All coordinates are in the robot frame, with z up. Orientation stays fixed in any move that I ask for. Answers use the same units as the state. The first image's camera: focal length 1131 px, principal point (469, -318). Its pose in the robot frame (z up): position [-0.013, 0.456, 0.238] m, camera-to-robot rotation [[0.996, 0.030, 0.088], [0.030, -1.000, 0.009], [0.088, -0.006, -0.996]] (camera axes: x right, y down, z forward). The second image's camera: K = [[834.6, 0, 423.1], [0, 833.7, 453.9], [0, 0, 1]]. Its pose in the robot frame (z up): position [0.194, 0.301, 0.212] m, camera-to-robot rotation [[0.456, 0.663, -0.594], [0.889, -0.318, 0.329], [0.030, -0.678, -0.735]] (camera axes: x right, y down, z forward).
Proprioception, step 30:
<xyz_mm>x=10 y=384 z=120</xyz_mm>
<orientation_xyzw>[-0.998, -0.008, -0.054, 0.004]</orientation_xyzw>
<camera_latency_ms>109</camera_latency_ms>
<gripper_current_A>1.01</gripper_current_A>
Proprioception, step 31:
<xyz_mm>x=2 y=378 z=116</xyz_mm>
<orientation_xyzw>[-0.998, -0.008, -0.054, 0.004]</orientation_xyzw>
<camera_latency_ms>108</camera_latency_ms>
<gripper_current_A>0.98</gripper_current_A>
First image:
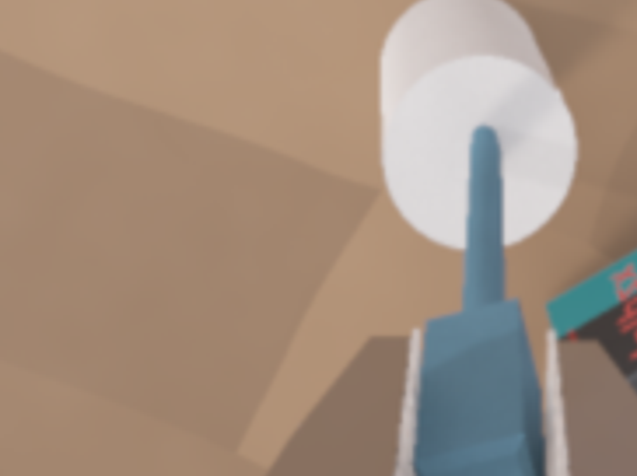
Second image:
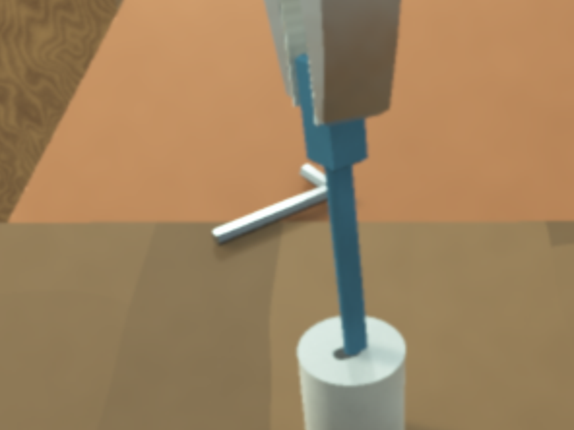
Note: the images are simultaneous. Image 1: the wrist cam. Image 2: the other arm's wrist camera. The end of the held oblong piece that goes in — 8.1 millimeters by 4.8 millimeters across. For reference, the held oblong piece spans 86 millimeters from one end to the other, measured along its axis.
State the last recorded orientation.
[-0.998, -0.008, -0.054, 0.004]
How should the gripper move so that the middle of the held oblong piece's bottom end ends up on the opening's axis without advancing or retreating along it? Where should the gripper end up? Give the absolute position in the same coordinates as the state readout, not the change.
x=2 y=375 z=116
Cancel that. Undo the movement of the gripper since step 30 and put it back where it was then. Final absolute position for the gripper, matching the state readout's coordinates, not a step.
x=10 y=384 z=120
